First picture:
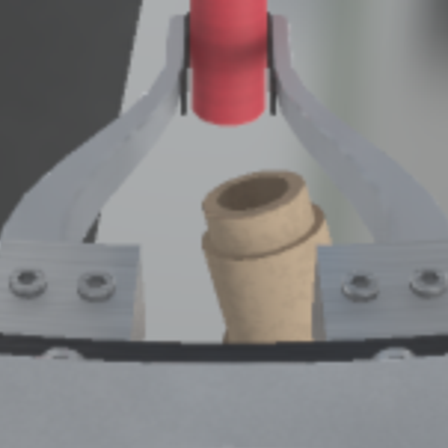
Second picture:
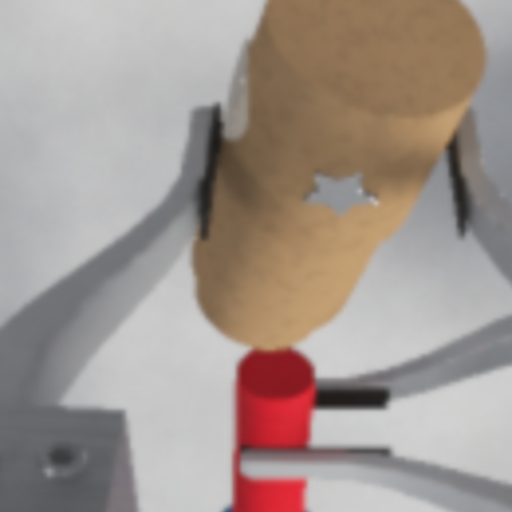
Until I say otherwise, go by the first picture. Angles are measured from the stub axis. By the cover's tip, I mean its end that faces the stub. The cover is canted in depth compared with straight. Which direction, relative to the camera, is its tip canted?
Away from the camera
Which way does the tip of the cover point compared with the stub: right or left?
Left
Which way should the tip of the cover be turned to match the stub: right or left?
Right
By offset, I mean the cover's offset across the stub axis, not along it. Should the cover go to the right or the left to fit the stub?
It should go to the left.
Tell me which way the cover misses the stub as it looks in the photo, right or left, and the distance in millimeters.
Right, 4.8 millimeters
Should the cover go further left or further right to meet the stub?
left
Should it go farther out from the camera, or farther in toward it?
Farther in toward the camera, 3.3 mm.
